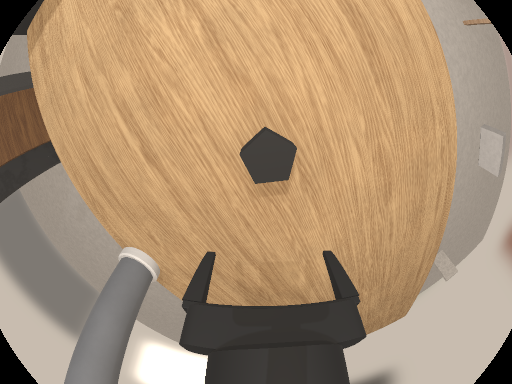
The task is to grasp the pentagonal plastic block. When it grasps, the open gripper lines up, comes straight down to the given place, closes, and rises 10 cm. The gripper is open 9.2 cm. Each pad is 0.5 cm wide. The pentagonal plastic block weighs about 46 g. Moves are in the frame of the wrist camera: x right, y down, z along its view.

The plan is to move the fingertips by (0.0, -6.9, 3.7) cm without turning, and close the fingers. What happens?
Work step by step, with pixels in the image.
Open fingertips: (222, 175) and (311, 175)
Their height above the table: 2.1 cm
Way in: clear.
The fingers overlap it by 0.6 cm from their tips.
Width at the pads: 3.8 cm
Once gripped, the pads press on it about 20° from head-on.
Weight: about 46 g
Center of mass: (268, 155), 1.8 cm horizontally from the middle of where it's gripped
The pads can hold that.
Answer: It's held firmly, and lifts cleanly.

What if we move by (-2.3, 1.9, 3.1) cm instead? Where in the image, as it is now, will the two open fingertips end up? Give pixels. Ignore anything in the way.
(201, 259) and (290, 261)

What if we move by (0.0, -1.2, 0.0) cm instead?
(214, 240) and (323, 239)

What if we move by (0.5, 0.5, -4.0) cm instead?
(210, 280) and (348, 275)

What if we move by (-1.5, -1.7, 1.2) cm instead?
(202, 230) and (304, 230)

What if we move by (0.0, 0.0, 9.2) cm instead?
(230, 230) and (298, 230)

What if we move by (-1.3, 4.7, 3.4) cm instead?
(212, 281) and (297, 282)

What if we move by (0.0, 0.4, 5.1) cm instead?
(225, 242) and (307, 241)

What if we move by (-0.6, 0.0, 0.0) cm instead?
(208, 253) and (316, 252)
